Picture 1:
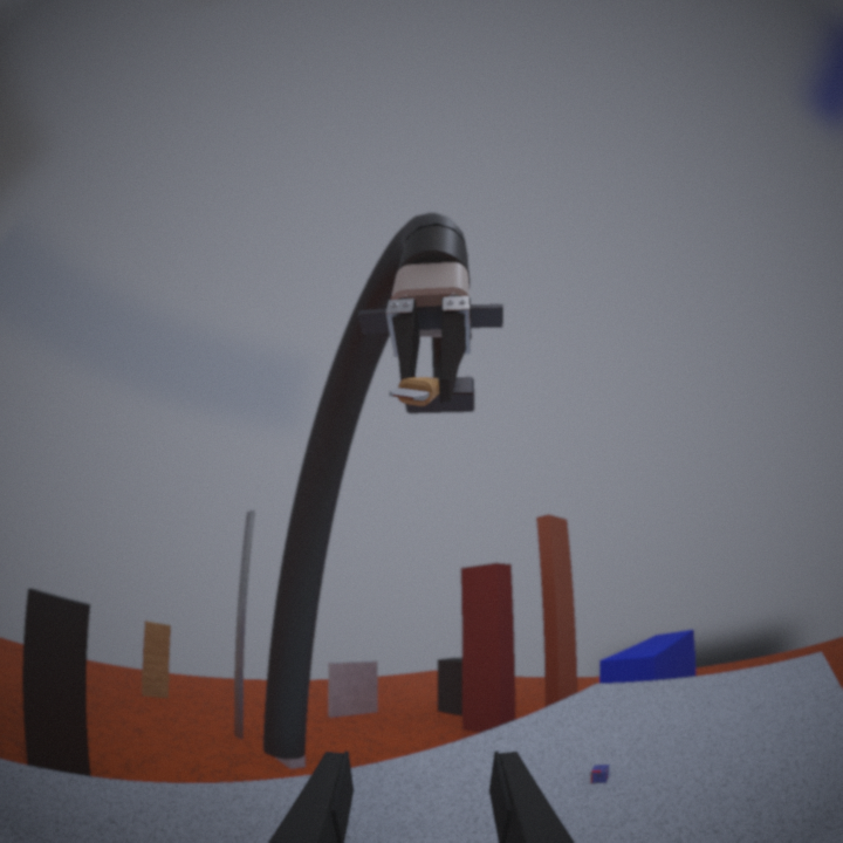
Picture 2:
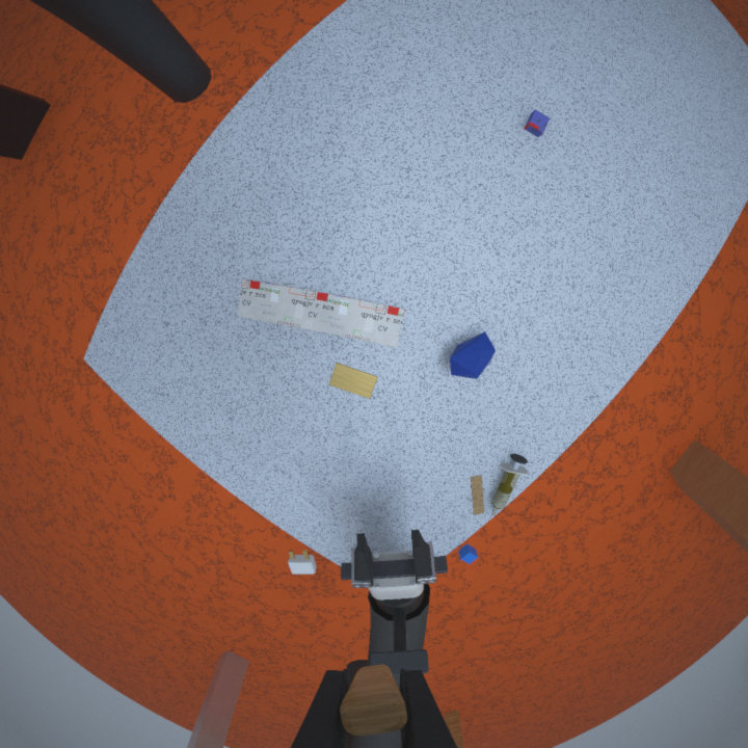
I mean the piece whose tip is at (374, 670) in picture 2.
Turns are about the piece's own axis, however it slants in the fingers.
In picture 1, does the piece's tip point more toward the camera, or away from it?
Toward
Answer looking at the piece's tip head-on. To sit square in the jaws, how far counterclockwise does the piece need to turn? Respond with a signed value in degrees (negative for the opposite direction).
+10
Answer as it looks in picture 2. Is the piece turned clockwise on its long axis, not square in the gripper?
No
